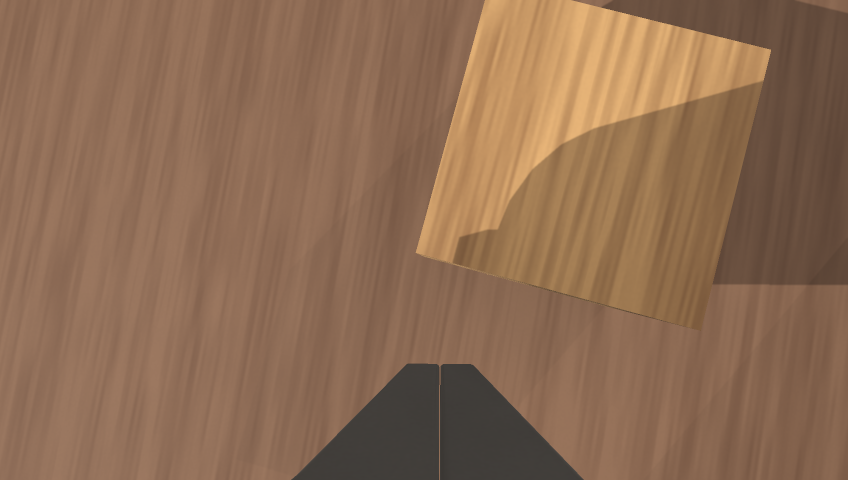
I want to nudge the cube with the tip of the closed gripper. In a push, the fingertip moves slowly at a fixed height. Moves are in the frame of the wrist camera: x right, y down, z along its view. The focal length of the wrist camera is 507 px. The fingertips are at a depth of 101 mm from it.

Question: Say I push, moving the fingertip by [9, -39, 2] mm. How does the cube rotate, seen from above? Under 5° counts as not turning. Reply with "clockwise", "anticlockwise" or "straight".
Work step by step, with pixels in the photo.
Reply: The push goes from [439, 376] to [484, 184].
In the photo, it goes mostly up.
The center of mass is at [559, 176]. Projected to the push's height, it's at [582, 159].
The push's line passes left of the center of mass.
Pushing up, left of the center of mass, turns it clockwise.
Answer: clockwise

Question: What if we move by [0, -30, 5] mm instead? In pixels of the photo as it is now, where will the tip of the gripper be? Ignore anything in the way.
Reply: [439, 227]

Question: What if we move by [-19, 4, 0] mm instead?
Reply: [346, 397]

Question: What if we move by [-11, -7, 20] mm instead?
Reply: [392, 324]

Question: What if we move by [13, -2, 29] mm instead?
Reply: [487, 339]

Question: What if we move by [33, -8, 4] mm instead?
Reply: [598, 332]

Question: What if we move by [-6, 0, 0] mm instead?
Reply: [409, 376]

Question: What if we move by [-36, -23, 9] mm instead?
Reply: [270, 257]
